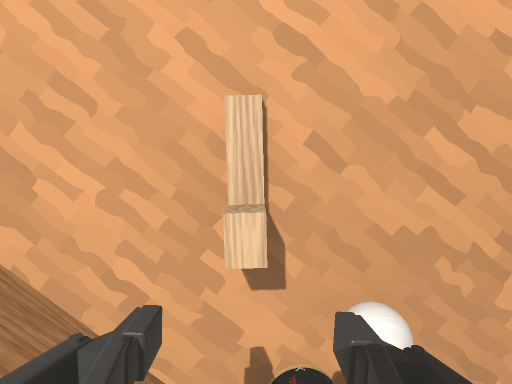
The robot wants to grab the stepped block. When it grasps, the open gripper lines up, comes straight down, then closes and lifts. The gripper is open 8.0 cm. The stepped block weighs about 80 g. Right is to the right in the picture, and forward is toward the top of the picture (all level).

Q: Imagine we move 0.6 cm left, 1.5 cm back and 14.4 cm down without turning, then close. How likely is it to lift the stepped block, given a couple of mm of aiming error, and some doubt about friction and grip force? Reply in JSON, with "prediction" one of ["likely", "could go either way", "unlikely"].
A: {"prediction": "could go either way"}
